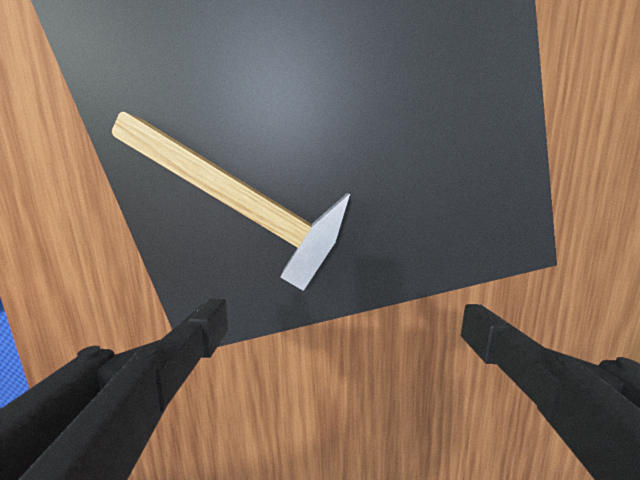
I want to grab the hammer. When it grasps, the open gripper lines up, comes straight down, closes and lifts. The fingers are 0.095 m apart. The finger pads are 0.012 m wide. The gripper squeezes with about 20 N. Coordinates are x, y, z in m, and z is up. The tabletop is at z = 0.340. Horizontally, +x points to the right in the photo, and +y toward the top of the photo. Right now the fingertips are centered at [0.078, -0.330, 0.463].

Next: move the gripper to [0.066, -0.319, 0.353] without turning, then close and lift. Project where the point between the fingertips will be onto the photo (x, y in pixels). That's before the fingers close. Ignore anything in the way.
[319, 236]

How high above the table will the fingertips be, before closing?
0.013 m

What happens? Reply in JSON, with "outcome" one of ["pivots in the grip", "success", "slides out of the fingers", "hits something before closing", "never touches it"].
{"outcome": "success"}

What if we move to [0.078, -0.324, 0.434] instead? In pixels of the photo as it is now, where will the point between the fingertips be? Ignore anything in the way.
[340, 277]

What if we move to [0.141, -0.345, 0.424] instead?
[450, 306]
